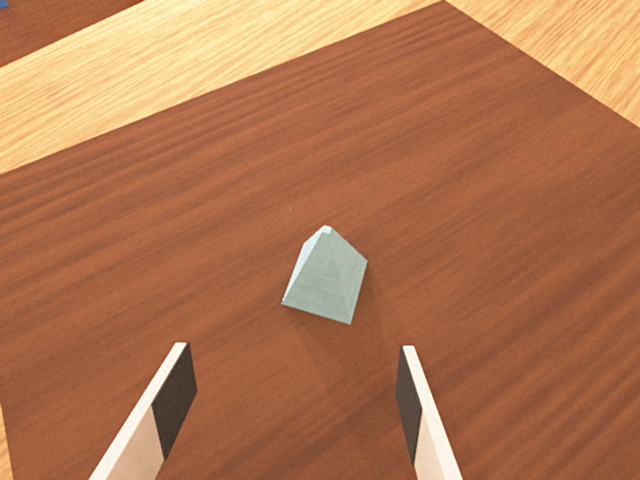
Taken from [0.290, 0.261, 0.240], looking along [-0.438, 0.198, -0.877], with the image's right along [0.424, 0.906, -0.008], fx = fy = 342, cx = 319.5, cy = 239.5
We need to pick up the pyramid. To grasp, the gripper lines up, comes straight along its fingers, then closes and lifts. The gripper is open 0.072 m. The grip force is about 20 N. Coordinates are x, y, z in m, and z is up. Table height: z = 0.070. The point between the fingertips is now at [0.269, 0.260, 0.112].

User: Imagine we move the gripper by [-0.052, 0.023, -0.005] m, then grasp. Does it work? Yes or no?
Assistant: Yes

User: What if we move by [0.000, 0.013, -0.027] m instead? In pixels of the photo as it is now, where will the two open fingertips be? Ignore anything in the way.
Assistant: [242, 362] and [410, 365]

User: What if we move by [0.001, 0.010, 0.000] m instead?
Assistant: [223, 357] and [424, 360]

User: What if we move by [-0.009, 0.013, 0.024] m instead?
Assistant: [201, 309] and [433, 313]

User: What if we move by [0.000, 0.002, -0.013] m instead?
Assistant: [210, 369] and [396, 372]
